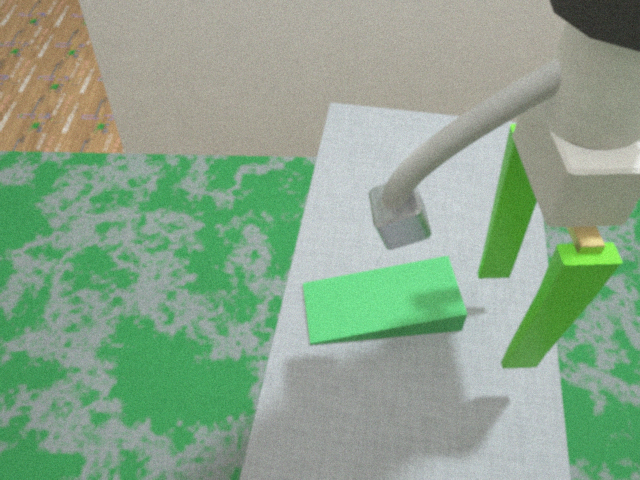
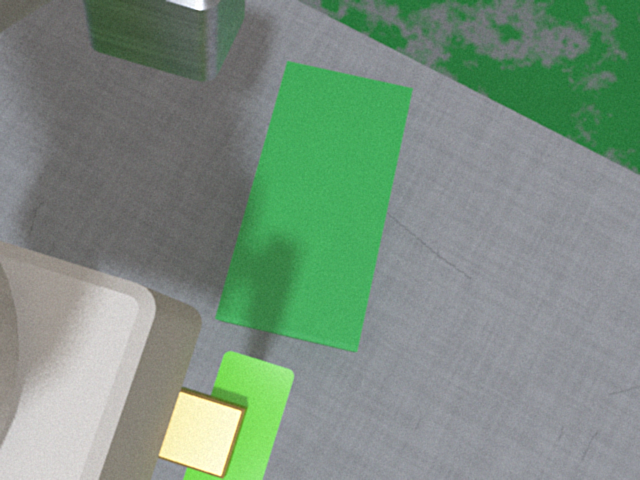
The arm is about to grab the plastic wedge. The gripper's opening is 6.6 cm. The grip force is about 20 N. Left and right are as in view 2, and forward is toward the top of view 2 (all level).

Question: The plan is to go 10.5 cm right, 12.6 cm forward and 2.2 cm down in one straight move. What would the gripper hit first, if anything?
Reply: Nothing
